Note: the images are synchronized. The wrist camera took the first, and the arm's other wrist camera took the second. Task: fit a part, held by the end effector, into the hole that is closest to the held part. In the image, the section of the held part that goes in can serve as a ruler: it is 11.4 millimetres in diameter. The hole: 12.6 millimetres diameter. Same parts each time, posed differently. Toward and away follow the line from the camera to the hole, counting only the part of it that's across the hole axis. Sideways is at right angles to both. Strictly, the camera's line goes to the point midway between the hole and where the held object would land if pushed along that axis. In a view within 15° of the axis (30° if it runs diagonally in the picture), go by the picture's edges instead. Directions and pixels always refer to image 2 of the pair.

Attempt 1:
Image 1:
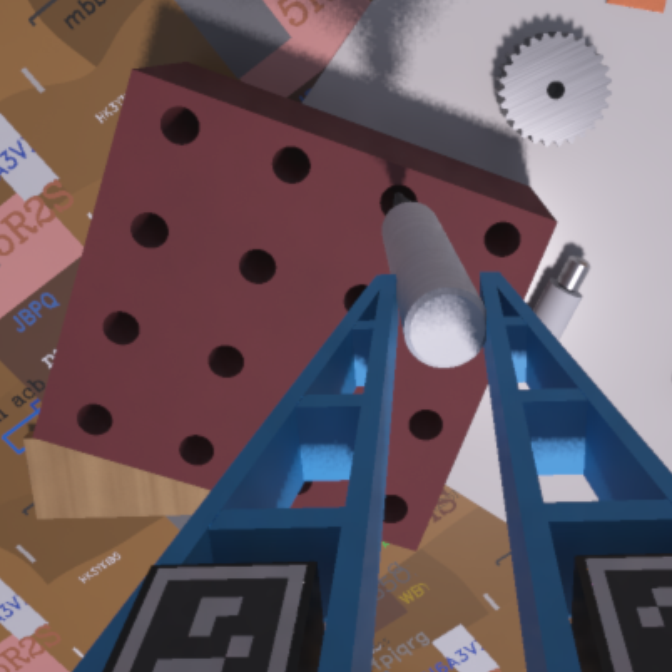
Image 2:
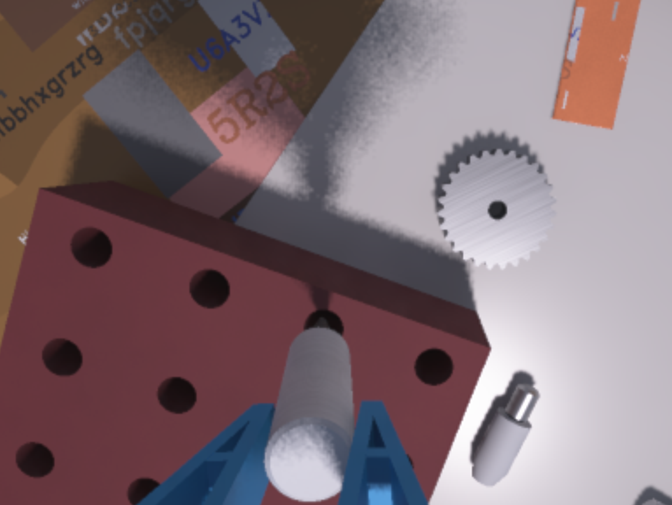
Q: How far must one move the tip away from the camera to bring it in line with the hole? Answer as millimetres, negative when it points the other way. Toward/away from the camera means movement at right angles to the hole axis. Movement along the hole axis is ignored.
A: 2
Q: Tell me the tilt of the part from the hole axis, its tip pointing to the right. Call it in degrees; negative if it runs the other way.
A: -5
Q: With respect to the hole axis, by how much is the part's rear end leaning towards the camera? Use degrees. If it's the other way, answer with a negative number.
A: 3

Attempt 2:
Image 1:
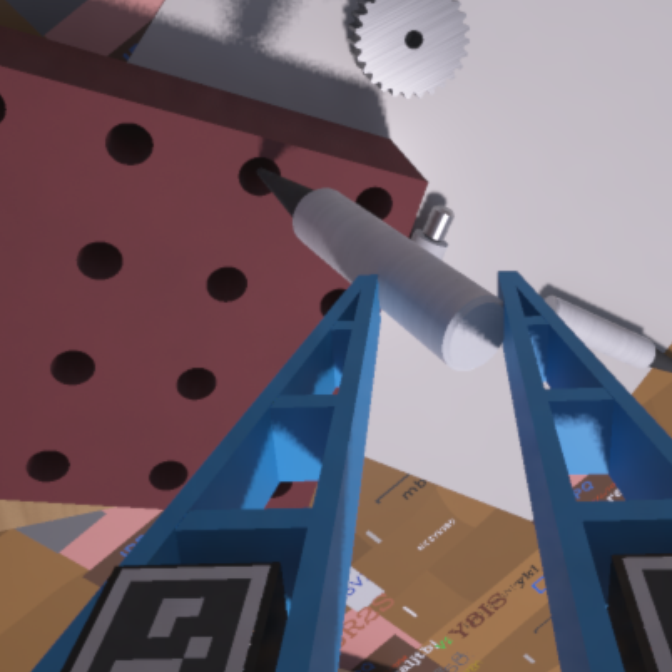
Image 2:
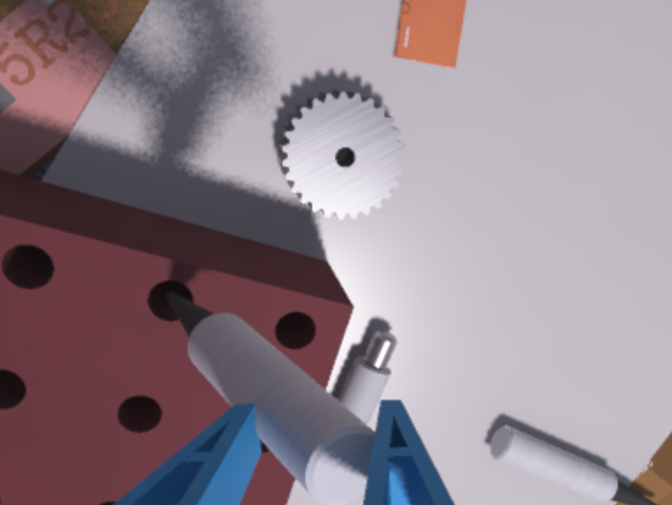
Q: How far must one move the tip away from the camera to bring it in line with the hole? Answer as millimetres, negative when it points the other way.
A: 2
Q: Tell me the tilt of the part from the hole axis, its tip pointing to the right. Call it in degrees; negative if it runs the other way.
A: -18

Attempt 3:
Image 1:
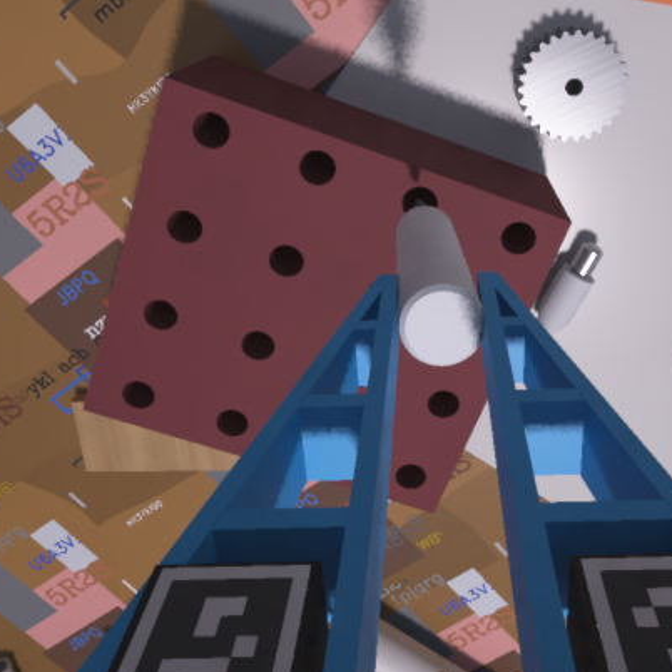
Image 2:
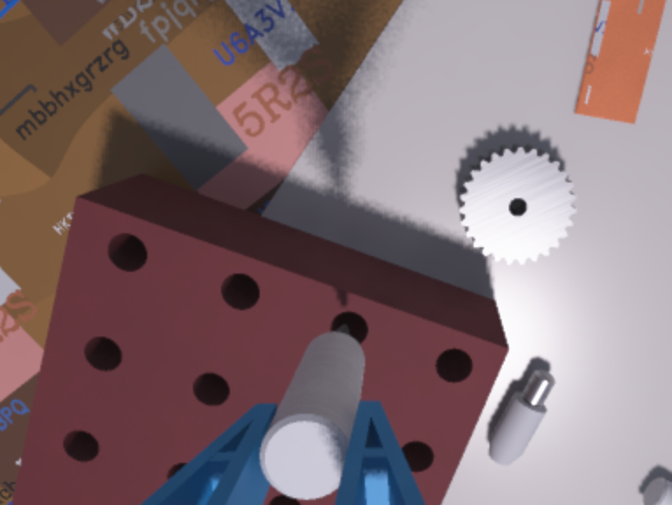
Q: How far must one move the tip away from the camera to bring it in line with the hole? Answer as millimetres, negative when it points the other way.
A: 4
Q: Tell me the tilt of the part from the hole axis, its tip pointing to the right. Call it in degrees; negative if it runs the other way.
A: -1
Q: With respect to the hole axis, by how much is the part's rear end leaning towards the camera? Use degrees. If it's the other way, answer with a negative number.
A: 8

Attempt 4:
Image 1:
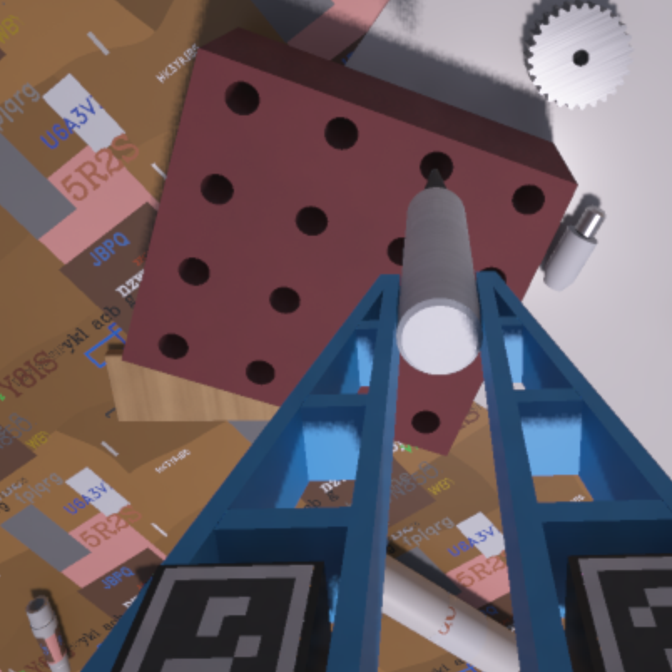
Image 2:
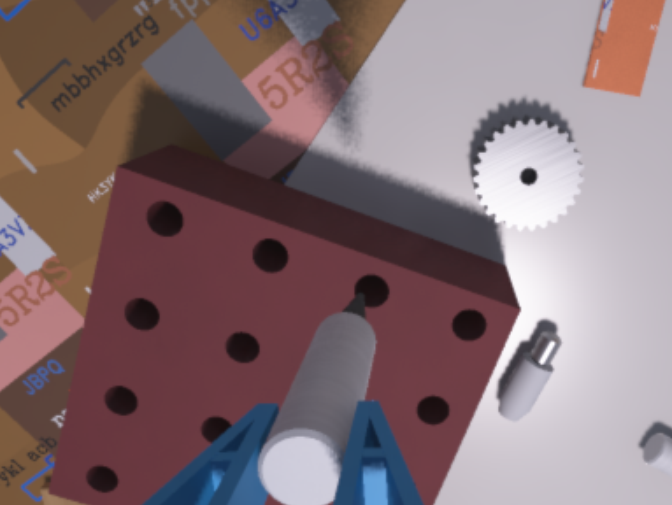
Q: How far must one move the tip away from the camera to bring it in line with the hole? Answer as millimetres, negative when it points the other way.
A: 8
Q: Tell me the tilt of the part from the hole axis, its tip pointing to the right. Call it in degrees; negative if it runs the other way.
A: 1
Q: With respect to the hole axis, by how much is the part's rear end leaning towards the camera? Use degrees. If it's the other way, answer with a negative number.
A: 3
